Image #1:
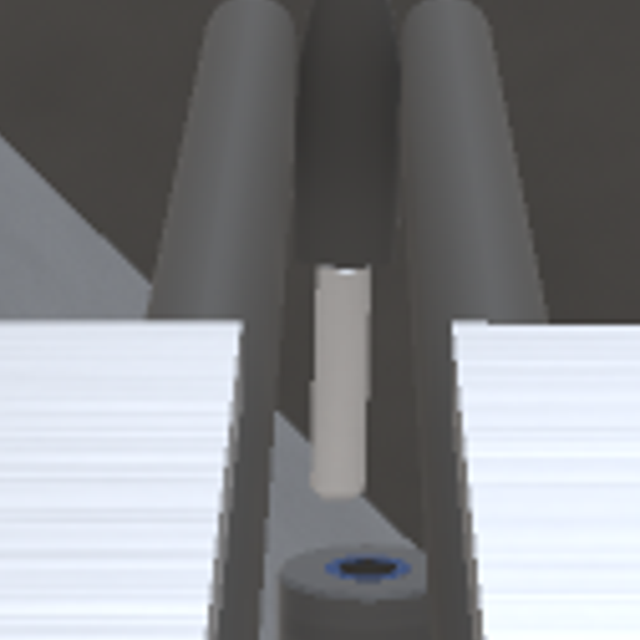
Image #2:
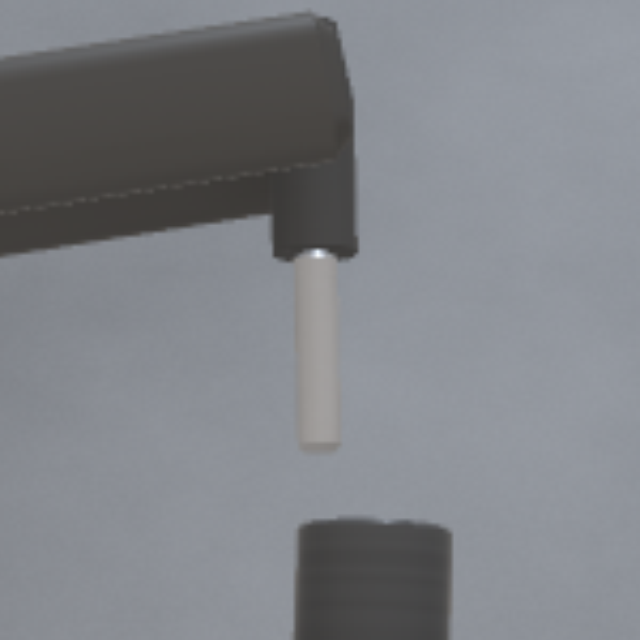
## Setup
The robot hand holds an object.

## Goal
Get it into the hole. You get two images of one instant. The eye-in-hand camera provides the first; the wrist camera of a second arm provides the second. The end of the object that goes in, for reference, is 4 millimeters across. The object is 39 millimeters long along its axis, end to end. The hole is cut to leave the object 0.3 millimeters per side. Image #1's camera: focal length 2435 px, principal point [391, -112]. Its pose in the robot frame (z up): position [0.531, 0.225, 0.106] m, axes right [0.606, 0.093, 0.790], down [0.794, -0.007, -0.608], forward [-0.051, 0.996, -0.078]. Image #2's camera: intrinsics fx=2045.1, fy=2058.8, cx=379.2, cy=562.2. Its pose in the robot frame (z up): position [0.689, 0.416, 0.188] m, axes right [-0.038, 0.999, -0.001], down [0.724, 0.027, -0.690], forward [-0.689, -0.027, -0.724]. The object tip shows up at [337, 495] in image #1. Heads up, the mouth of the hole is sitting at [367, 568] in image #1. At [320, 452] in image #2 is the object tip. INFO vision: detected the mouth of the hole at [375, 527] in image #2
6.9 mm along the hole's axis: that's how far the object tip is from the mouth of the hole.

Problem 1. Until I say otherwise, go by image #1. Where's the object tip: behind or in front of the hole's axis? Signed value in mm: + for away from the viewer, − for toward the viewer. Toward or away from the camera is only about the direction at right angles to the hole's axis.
-5.0

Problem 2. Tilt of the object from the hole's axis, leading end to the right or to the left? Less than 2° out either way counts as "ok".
ok

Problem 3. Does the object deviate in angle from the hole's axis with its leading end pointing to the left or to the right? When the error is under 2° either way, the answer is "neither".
neither

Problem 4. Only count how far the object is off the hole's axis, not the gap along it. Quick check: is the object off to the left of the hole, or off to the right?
It's off to the left.

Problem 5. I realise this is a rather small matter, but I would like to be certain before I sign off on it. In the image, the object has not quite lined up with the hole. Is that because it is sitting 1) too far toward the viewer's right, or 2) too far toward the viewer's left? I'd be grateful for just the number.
2

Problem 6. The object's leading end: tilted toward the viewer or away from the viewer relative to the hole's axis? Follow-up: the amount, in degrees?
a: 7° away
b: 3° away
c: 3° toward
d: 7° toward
b

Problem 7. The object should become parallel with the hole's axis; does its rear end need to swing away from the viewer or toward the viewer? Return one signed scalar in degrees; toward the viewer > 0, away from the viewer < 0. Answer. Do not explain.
-3
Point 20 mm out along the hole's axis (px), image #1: [369, 307]
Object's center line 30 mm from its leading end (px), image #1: [348, 96]
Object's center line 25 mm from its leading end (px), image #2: [313, 177]
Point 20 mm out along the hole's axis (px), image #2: [381, 305]
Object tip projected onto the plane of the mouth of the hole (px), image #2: [317, 528]
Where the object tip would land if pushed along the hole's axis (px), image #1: [336, 587]
